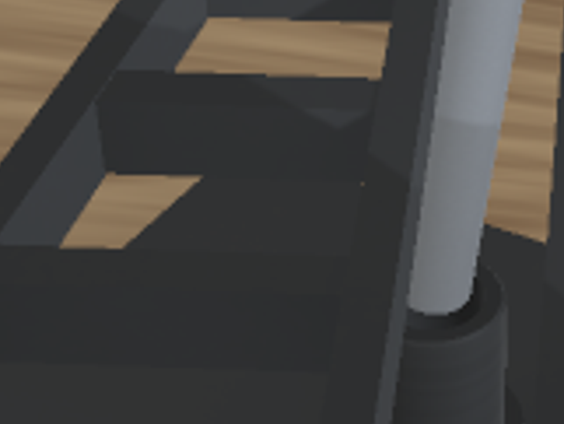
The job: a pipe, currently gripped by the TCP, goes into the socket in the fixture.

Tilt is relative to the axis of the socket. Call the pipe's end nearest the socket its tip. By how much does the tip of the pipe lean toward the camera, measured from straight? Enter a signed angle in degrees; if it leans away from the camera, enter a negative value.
-6°
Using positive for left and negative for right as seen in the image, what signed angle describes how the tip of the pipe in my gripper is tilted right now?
7°
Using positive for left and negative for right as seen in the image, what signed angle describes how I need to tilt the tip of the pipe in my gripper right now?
-7°
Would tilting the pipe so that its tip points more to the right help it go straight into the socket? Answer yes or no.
yes
